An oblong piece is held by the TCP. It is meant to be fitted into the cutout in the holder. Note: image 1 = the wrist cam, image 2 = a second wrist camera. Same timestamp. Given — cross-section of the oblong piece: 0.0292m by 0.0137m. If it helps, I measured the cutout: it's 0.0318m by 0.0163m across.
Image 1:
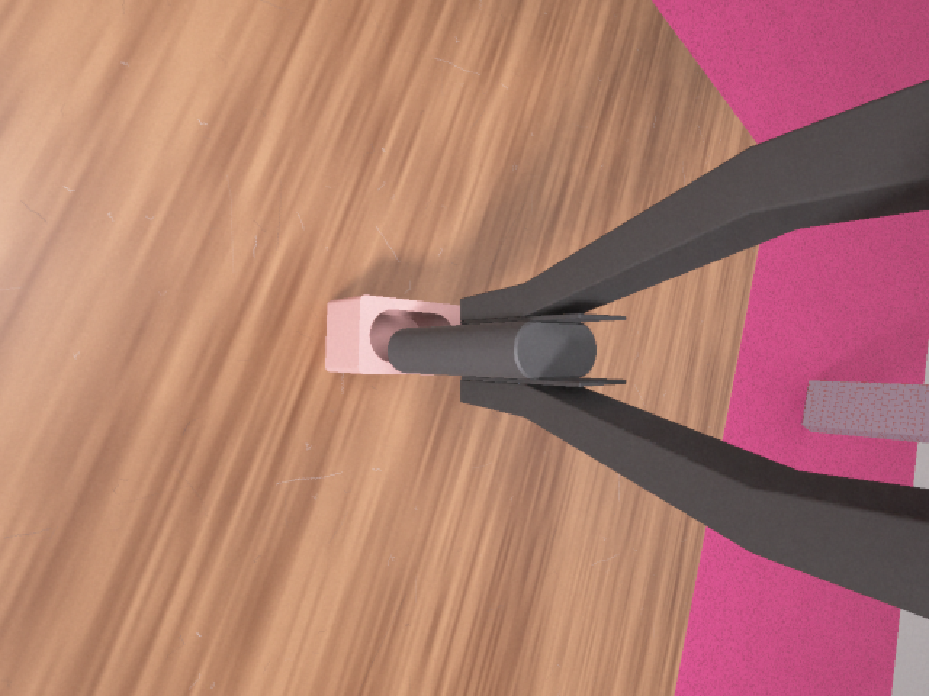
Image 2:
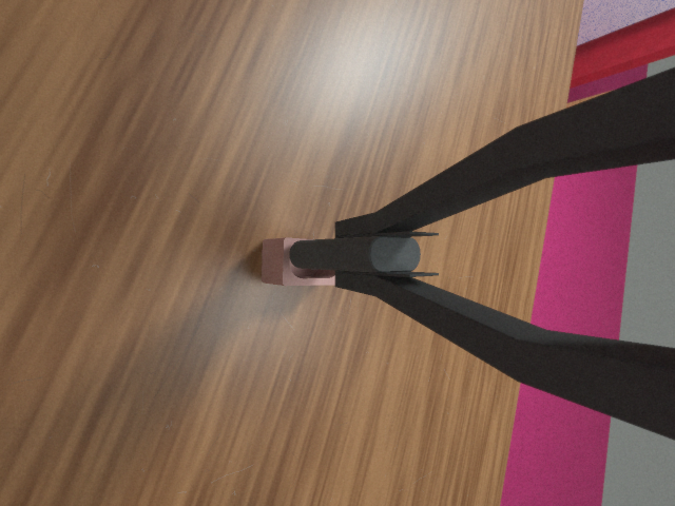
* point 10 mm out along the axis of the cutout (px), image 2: [328, 262]
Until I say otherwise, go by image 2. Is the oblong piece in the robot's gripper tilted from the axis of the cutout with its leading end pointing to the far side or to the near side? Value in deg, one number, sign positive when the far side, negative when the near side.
0
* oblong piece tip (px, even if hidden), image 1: [426, 350]
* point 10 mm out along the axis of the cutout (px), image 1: [432, 336]
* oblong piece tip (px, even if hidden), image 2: [313, 254]
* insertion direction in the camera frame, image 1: [-0.63, 0.00, 0.78]
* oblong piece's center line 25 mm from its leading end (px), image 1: [477, 350]
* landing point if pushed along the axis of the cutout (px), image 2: [311, 254]
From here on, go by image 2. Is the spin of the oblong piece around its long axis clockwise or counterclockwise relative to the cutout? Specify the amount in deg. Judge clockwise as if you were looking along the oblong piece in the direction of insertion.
2 deg counterclockwise
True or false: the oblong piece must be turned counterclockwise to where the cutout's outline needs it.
False
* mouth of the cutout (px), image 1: [414, 337]
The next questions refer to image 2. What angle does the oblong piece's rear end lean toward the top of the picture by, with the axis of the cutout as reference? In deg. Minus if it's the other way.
0
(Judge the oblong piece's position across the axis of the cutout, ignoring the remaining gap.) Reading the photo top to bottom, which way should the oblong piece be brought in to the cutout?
Toward the bottom
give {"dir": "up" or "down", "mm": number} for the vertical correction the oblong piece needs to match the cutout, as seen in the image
{"dir": "down", "mm": 4.1}
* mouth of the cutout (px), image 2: [316, 262]
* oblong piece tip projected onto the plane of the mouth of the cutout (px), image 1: [422, 350]
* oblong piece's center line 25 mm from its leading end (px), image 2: [346, 254]
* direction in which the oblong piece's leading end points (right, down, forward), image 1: [-0.63, 0.01, 0.78]
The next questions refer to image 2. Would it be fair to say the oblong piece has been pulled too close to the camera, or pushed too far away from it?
pulled
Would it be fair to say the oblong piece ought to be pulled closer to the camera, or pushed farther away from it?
pushed
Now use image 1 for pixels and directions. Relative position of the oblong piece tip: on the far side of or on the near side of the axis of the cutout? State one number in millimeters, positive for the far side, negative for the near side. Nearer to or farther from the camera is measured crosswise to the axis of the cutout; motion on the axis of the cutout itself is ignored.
3.0
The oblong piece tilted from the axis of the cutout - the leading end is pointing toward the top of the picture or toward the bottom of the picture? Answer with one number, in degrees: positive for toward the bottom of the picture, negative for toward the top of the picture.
0
